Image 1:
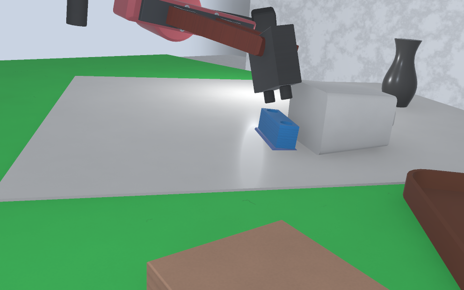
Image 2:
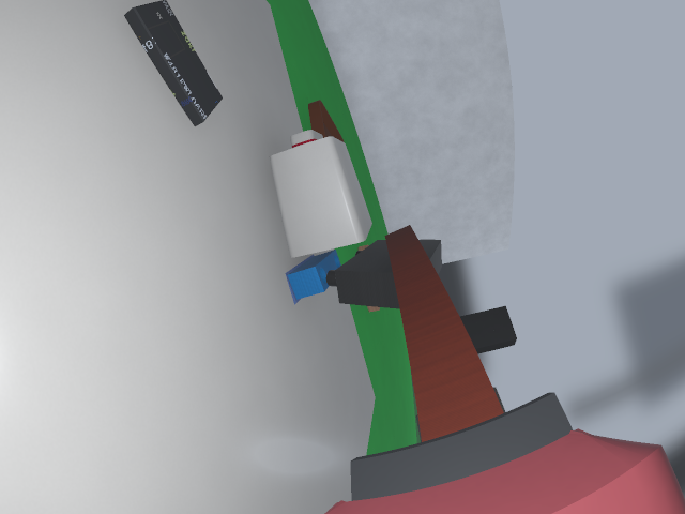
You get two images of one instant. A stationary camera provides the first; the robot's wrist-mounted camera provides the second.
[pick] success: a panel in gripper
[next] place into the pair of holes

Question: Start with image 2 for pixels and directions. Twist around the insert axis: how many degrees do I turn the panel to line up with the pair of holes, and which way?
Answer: 3.5°, clockwise
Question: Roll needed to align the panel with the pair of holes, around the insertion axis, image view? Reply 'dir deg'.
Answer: cw 3.5
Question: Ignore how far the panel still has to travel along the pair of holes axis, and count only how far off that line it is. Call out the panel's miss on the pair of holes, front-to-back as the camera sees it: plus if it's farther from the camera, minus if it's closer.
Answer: -7.2 mm
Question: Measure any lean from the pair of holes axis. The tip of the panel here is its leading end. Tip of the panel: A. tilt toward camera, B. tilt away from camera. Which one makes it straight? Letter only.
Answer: A
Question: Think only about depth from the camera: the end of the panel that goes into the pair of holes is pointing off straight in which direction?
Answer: Away from the camera
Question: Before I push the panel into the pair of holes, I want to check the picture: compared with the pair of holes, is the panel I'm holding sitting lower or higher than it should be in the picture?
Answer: lower
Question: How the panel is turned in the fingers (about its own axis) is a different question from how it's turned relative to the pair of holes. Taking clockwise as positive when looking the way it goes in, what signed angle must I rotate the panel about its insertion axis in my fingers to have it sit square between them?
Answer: -22.0°
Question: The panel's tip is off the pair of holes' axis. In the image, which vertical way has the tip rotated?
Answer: Up
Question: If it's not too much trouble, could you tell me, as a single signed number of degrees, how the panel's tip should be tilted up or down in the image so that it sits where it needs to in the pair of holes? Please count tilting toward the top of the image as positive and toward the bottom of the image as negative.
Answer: -16.7°
